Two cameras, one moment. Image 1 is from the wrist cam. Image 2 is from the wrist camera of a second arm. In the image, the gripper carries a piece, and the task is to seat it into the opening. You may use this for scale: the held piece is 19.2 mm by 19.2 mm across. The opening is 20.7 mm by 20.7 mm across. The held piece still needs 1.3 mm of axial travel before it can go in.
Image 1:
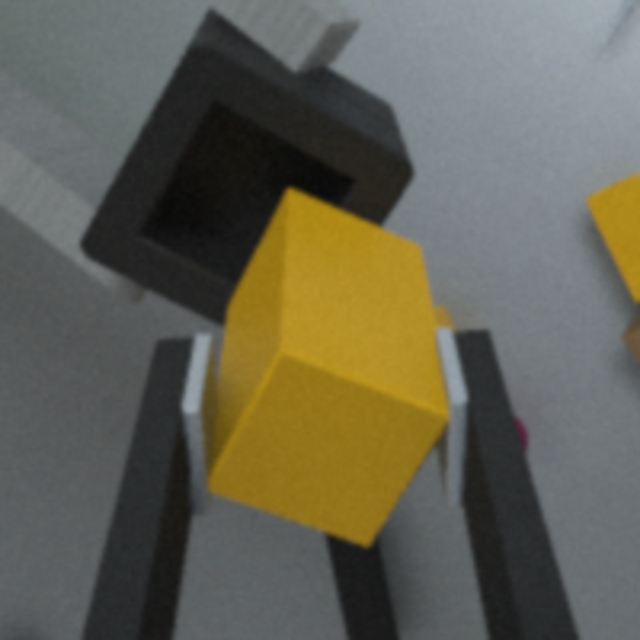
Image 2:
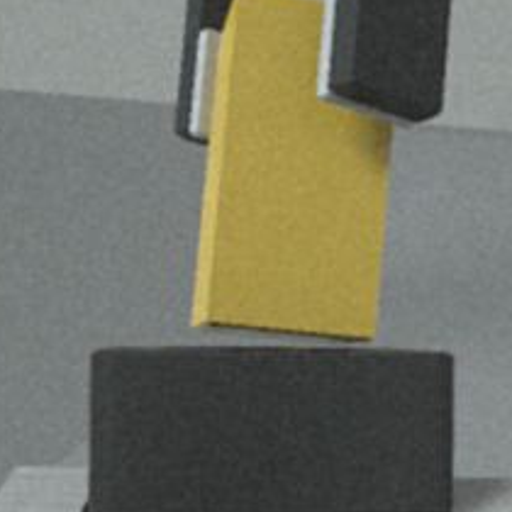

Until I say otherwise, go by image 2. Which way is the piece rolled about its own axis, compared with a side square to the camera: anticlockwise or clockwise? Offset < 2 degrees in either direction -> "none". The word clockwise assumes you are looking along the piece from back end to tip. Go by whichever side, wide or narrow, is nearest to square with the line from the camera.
anticlockwise
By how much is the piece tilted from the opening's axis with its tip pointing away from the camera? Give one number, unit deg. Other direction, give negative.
-3
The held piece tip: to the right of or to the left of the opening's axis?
right
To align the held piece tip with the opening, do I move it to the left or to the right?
left
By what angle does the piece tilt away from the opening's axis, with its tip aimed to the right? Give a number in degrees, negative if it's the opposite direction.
-5
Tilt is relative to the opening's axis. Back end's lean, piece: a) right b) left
a
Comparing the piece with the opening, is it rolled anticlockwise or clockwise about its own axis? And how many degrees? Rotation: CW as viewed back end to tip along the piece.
anticlockwise, 5 degrees
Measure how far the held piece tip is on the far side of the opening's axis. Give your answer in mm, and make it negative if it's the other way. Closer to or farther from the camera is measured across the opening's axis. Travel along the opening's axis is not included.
13.2
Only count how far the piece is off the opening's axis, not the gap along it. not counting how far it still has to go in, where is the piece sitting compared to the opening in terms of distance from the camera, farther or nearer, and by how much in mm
farther, 13.2 mm
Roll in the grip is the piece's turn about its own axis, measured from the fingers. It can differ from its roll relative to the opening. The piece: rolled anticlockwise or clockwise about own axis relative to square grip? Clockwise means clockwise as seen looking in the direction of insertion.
clockwise
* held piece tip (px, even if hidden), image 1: (323, 273)
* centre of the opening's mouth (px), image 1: (247, 210)
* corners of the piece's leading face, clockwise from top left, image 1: (290, 191), (415, 245), (354, 350), (233, 302)
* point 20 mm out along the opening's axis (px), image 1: (238, 269)
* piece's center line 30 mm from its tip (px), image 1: (326, 405)
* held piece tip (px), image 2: (276, 336)
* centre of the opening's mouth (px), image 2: (265, 348)
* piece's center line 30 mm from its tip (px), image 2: (299, 94)
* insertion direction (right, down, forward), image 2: [-0.01, 1.00, -0.02]
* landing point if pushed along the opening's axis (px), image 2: (276, 347)
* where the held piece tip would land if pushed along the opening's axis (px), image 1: (323, 270)
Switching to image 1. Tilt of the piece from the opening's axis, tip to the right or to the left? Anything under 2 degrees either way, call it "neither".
neither
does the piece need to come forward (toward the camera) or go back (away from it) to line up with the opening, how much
forward, 8.2 mm
